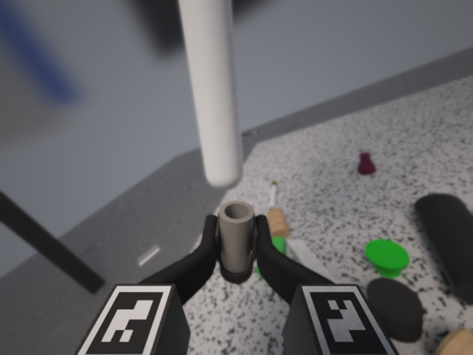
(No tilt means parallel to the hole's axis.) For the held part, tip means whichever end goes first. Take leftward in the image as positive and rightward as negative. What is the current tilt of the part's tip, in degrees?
-5.0°

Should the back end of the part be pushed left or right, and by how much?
Right, 5.0°

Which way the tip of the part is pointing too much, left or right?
It points too much to the right.

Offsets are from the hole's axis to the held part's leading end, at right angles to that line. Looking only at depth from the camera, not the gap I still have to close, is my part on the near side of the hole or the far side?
It's on the near side.

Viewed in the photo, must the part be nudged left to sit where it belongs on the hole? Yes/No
No

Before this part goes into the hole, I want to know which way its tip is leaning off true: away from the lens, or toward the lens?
Toward the lens
